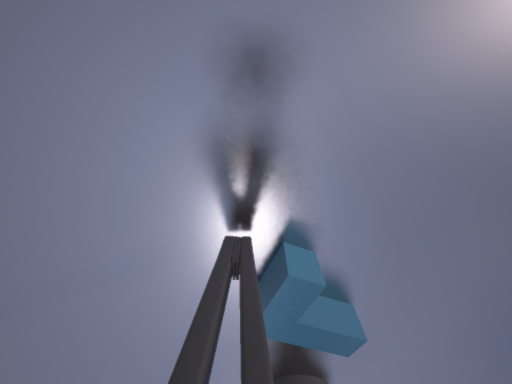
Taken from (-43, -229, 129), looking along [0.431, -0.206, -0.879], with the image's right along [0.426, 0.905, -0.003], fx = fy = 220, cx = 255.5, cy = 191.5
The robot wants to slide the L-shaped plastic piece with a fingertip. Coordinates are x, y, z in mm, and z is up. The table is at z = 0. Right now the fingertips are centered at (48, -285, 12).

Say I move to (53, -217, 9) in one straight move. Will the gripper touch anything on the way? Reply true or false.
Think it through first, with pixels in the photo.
Path of the gripper's tip: (238, 244) to (335, 213)
Height above the table: 12 mm to 9 mm
Nothing is in the way.
Answer: false

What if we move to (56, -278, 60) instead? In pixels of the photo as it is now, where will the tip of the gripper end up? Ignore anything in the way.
(252, 315)

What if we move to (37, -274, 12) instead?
(246, 228)
